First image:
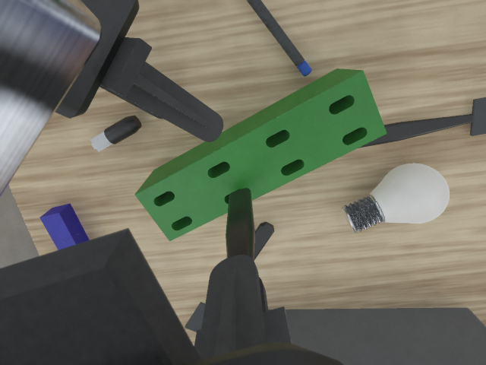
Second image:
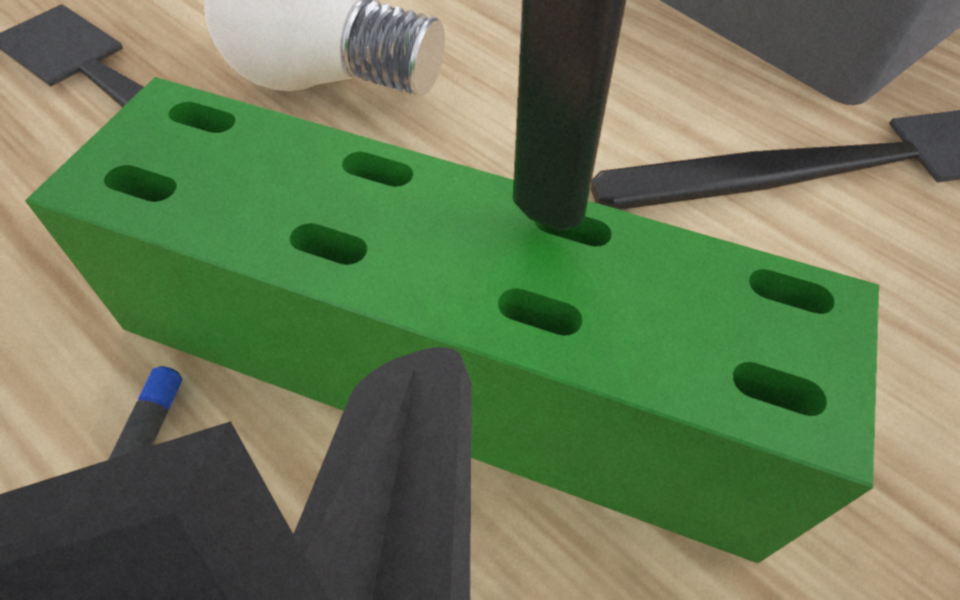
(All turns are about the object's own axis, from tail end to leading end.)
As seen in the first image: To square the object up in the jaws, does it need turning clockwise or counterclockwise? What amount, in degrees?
0°
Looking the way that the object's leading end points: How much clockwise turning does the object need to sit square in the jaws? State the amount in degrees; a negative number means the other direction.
0
